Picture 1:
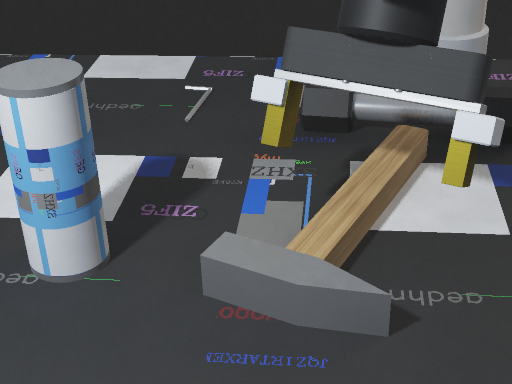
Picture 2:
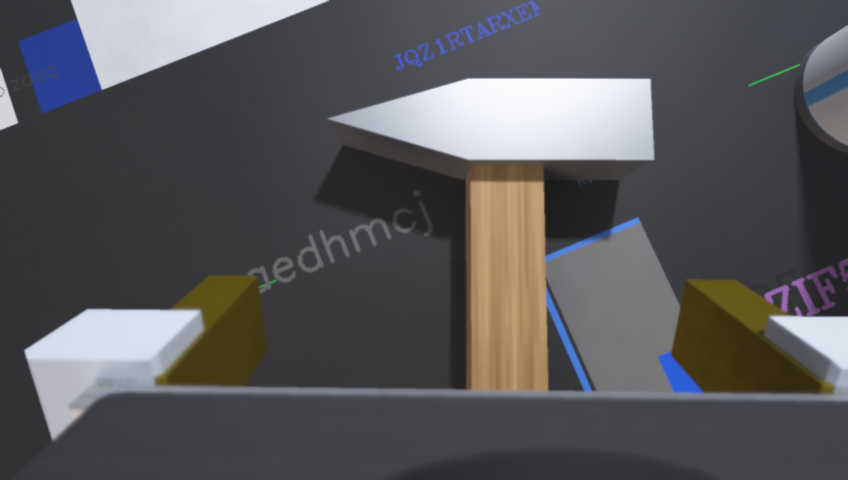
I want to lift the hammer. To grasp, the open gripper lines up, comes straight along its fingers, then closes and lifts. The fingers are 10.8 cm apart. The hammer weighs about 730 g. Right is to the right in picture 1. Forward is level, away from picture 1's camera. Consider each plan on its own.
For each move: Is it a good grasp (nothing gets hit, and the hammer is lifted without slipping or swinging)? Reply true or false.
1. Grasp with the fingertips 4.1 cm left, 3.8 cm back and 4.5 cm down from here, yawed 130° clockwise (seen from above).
false
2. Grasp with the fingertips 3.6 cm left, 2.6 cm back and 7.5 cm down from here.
false
